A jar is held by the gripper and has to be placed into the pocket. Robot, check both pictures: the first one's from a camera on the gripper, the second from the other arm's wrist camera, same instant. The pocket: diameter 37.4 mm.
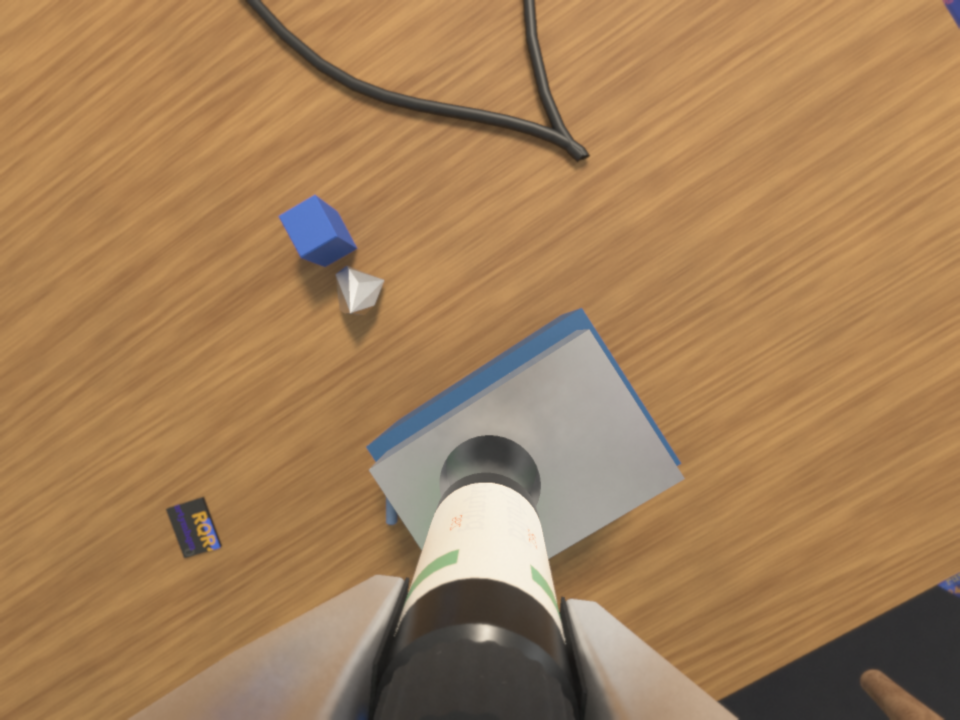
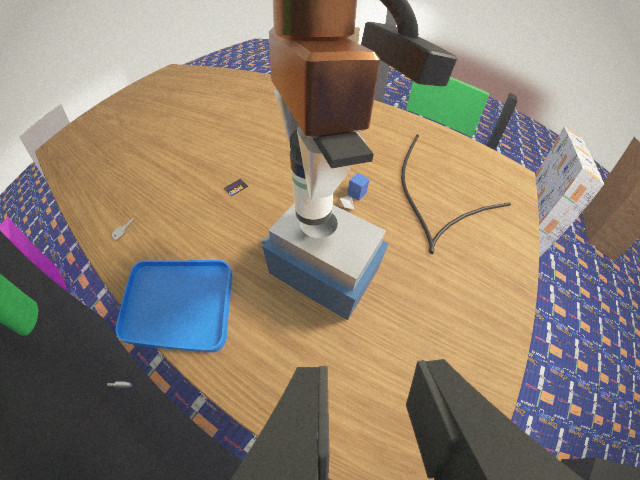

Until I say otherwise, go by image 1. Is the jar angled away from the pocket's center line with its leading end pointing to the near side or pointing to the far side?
near side
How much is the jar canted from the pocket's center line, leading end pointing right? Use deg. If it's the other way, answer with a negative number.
-1
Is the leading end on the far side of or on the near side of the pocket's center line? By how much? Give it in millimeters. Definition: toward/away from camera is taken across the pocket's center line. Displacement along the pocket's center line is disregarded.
6 mm to the far side
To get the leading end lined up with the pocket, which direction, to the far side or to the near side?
near side
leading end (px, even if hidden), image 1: (486, 520)
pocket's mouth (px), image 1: (489, 485)
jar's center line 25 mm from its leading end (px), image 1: (484, 564)
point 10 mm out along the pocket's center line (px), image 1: (489, 495)
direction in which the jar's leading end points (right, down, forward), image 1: [0.05, -0.10, 0.99]
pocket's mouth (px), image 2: (318, 222)
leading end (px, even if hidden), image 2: (313, 212)
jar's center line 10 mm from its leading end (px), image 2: (313, 205)
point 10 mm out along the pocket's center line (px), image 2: (319, 216)
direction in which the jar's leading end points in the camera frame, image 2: [0.00, 0.57, 0.82]
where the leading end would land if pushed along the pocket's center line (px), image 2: (313, 224)
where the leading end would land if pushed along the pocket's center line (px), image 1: (488, 499)
